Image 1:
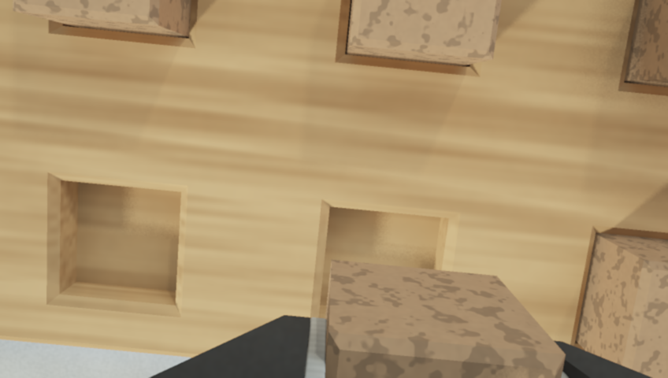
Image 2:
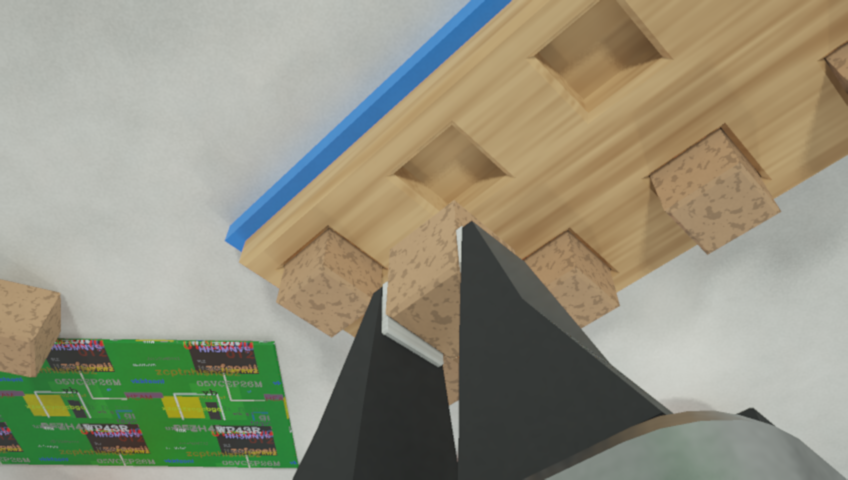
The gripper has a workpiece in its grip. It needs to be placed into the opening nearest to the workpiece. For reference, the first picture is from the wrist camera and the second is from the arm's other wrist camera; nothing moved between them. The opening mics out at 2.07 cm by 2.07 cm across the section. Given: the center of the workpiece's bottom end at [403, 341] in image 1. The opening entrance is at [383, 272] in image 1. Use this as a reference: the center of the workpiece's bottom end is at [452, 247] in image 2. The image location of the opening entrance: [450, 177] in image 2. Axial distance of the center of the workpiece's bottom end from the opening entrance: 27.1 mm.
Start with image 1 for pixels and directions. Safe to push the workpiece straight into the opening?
Yes. It's lined up and straight, so guide it straight in.

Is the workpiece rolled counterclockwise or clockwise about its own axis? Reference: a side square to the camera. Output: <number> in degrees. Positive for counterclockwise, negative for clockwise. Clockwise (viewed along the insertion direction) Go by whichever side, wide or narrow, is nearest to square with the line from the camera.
-20.8

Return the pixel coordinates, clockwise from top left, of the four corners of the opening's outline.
[329, 208], [450, 220], [434, 333], [318, 322]

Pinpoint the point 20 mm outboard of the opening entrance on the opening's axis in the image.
[395, 319]

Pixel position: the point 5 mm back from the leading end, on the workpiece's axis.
[408, 360]

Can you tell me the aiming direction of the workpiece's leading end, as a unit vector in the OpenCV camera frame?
[0.01, -0.17, 0.98]

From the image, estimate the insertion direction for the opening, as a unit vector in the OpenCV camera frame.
[0.01, -0.18, 0.98]

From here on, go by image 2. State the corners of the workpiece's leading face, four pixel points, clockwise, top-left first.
[396, 246], [453, 202], [508, 247], [450, 287]

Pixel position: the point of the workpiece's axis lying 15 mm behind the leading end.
[453, 293]

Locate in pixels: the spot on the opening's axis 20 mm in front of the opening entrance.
[451, 226]

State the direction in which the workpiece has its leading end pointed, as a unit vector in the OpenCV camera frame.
[0.01, -0.64, 0.76]

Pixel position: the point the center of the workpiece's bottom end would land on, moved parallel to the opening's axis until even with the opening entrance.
[450, 178]

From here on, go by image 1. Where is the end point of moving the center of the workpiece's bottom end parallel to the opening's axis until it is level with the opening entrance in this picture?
[384, 271]

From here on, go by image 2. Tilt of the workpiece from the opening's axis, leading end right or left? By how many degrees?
left, 0.1 degrees
